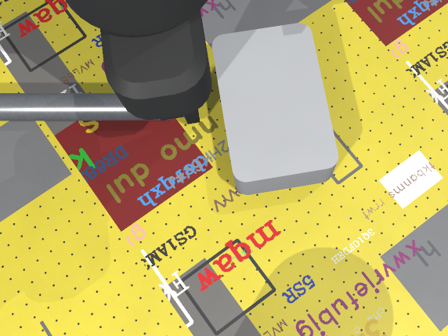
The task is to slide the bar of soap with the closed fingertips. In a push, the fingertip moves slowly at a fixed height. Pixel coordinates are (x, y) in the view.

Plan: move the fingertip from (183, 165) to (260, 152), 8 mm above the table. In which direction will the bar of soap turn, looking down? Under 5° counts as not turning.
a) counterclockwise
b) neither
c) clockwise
a
